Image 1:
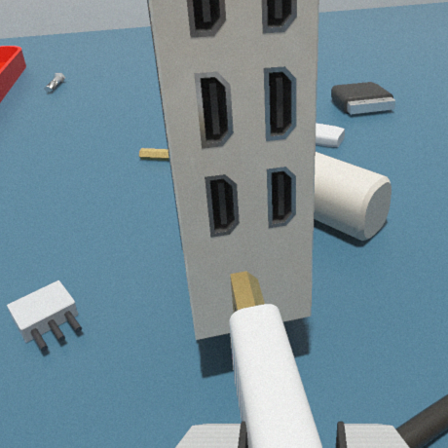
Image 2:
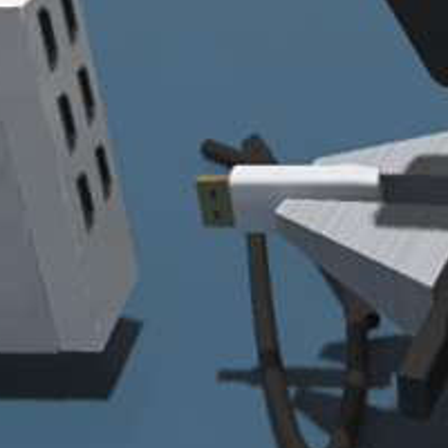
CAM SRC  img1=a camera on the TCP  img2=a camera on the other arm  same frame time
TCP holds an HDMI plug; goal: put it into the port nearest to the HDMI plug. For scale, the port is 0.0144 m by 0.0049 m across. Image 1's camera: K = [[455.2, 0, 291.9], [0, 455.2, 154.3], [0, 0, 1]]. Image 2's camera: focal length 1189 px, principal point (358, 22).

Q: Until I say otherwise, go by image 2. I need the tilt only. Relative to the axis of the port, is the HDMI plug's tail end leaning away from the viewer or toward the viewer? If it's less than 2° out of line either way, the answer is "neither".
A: neither
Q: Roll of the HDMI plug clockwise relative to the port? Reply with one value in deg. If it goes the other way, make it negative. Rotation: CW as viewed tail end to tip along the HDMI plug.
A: 0
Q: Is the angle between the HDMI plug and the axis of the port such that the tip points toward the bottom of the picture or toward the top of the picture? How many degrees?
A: 0°
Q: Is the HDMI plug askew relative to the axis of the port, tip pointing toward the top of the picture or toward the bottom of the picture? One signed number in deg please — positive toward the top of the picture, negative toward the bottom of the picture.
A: 0
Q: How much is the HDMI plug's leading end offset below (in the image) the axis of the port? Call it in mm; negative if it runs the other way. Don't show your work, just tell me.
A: 0
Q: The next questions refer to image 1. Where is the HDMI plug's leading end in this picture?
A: (245, 302)
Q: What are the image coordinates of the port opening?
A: (223, 206)
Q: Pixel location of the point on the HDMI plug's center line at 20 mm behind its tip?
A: (271, 410)
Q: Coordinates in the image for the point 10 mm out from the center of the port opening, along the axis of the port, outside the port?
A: (229, 231)
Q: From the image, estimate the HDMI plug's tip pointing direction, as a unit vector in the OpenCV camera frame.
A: [-0.26, -0.44, 0.86]
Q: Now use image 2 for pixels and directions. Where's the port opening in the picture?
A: (86, 199)
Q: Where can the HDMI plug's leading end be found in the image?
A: (201, 199)
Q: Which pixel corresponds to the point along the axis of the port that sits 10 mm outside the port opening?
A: (123, 199)
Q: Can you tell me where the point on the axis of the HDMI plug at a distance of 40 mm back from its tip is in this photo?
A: (357, 199)
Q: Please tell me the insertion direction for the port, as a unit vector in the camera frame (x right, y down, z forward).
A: [-0.99, 0.03, 0.16]
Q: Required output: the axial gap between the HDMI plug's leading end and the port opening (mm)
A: 31 mm
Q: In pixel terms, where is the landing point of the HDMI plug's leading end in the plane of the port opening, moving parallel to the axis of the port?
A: (85, 199)
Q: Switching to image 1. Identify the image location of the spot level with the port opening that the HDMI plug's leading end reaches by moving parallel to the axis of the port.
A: (222, 205)
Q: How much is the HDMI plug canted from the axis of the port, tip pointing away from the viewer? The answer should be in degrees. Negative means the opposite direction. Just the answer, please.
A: 0
